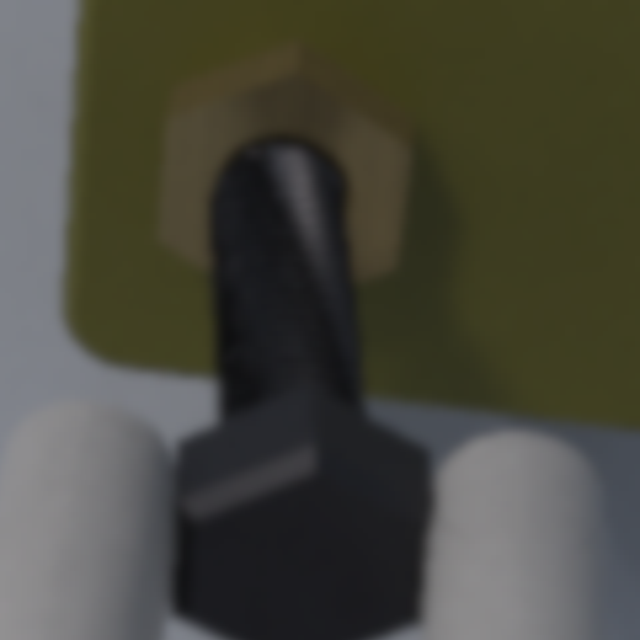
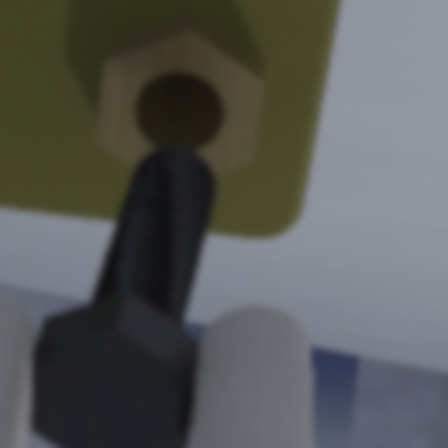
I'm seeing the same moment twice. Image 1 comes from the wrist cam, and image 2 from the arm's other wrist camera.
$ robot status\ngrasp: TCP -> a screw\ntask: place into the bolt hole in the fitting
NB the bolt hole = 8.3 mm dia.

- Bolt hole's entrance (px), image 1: (283, 195)
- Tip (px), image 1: (276, 201)
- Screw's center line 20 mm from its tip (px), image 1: (291, 407)
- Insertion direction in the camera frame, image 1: [0.02, -0.64, 0.77]
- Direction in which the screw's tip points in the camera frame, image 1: [-0.09, -0.65, 0.76]
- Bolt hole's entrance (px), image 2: (179, 113)
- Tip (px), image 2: (175, 182)
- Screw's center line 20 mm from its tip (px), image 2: (137, 309)
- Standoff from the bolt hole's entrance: 6 mm
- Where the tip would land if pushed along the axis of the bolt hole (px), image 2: (177, 145)
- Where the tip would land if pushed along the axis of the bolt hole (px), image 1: (284, 146)

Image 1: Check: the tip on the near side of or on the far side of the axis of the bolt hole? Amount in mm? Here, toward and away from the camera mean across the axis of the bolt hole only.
Near side, 3 mm

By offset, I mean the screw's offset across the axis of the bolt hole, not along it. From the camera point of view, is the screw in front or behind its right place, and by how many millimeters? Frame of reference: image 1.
In front, 3 mm

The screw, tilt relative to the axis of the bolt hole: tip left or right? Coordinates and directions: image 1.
Left

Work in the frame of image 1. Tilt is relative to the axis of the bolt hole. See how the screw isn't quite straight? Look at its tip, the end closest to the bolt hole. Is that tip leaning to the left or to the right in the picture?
Left

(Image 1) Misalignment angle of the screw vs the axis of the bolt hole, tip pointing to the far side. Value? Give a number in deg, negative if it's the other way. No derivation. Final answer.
0

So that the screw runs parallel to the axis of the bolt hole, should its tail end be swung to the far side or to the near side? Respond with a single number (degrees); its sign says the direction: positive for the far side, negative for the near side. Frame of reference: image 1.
0
